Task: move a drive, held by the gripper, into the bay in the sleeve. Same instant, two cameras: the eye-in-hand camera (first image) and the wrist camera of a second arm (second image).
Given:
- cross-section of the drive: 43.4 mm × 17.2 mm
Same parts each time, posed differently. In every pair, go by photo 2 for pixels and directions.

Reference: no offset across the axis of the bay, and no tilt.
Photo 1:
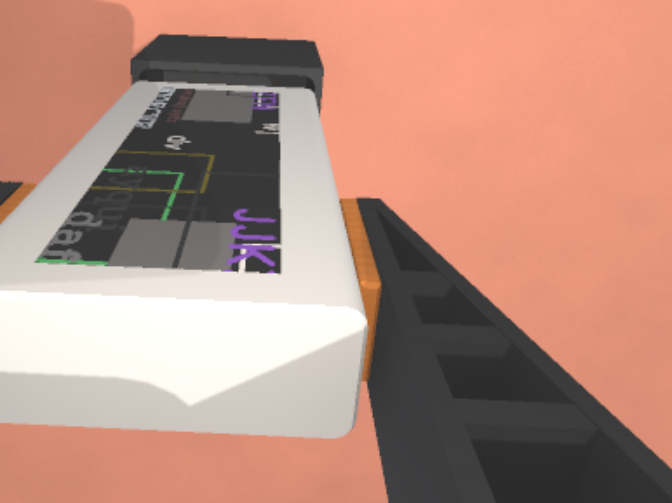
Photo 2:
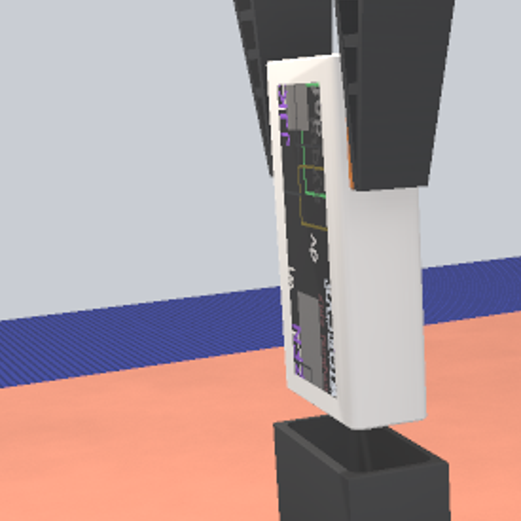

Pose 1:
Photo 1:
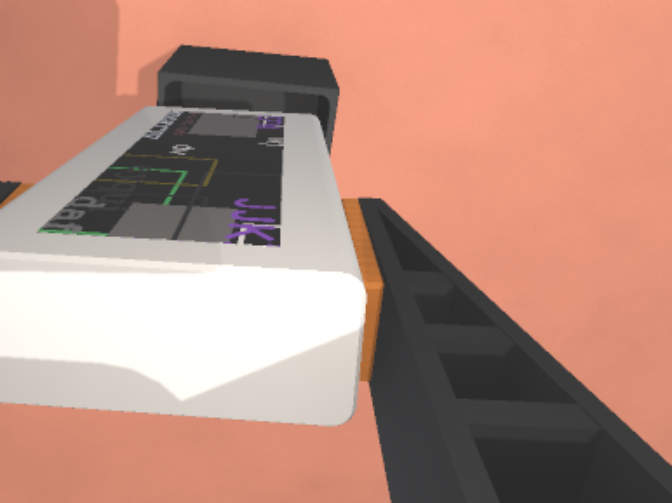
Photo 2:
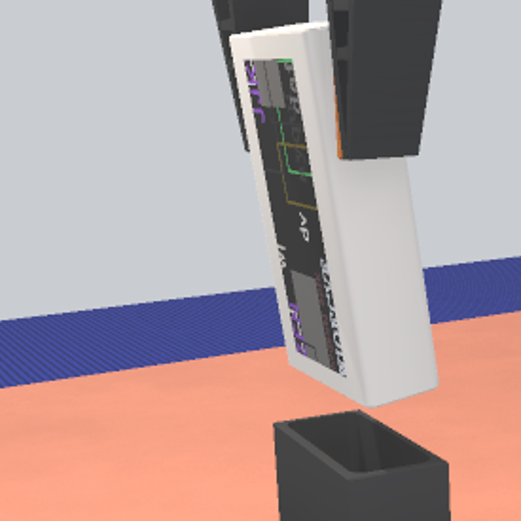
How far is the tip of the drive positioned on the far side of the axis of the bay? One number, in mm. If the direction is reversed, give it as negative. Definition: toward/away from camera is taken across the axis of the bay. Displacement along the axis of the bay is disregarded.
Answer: -2.6
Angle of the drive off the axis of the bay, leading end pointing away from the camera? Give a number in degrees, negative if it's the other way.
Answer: 4.6
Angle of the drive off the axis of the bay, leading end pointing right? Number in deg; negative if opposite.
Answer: 6.3
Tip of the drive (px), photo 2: (360, 375)
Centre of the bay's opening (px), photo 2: (355, 440)
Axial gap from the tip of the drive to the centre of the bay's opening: 15.3 mm

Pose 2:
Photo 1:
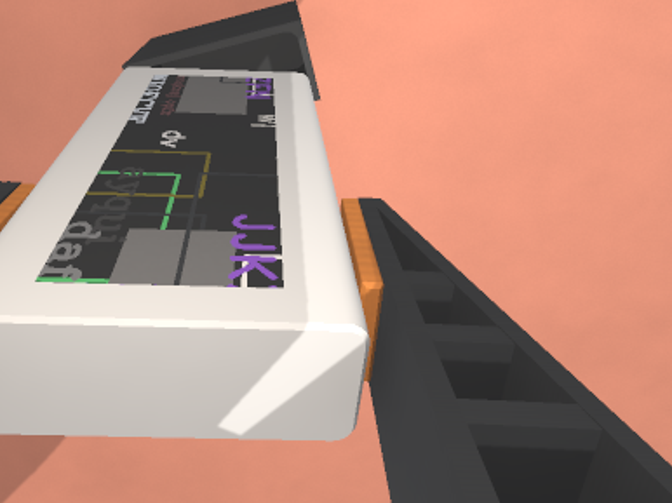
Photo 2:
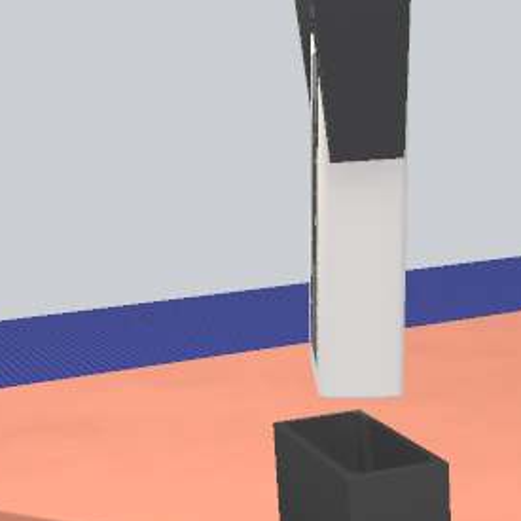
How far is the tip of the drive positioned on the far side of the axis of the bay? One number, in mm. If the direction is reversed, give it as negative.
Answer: 0.0
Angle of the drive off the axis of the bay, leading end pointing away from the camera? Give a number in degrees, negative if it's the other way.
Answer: -1.5
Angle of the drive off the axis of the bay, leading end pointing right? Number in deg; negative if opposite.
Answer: -3.4
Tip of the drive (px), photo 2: (353, 376)
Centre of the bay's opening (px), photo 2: (355, 440)
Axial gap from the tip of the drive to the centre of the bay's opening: 14.5 mm

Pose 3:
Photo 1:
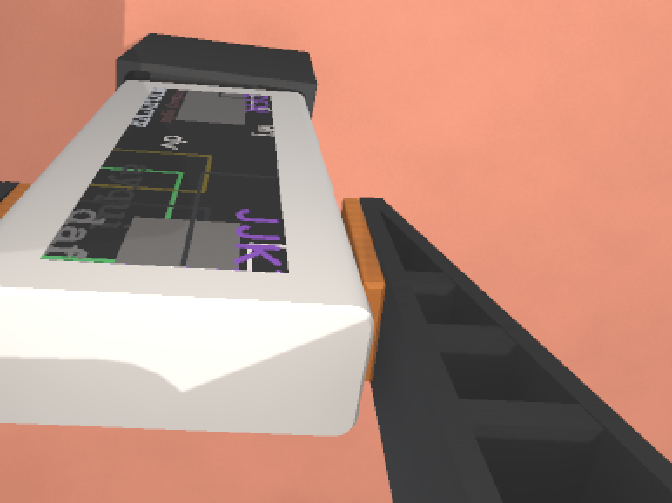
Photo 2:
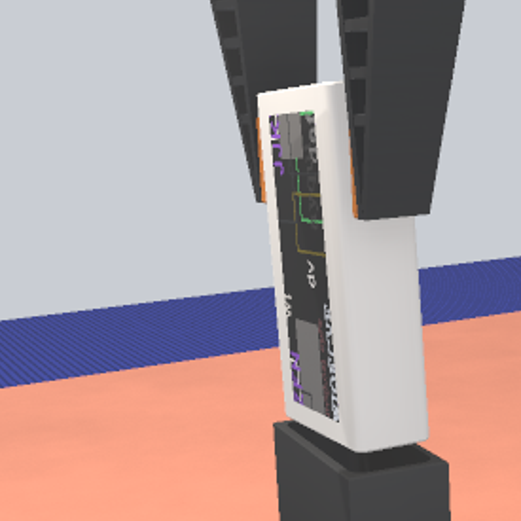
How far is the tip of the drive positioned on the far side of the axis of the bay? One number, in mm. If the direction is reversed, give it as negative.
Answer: 0.2
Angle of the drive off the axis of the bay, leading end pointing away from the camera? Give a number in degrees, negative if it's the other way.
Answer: -2.0
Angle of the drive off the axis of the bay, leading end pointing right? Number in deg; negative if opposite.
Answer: 1.6
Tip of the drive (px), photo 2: (353, 427)
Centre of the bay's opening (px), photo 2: (355, 440)
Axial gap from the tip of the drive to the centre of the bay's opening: 3.0 mm
